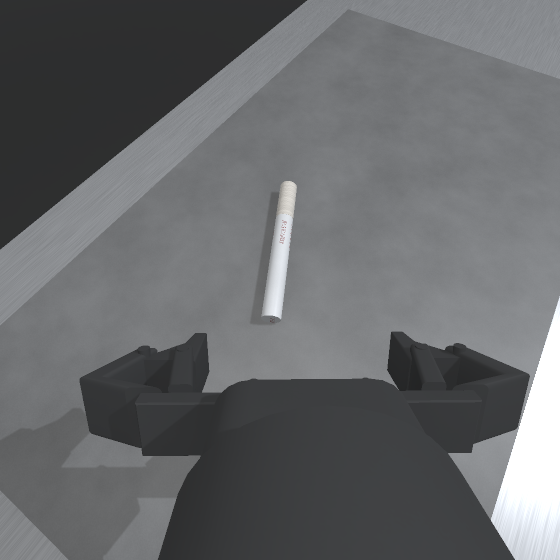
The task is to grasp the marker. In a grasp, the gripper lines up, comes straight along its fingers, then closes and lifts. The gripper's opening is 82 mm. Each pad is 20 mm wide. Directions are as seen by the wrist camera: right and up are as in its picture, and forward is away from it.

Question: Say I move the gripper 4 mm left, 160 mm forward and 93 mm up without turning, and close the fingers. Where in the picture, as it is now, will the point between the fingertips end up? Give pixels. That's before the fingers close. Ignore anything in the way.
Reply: (284, 213)

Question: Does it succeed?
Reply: Yes

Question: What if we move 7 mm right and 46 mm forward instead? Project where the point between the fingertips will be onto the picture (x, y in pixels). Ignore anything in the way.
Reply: (306, 335)

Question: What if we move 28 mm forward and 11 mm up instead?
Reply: (295, 321)
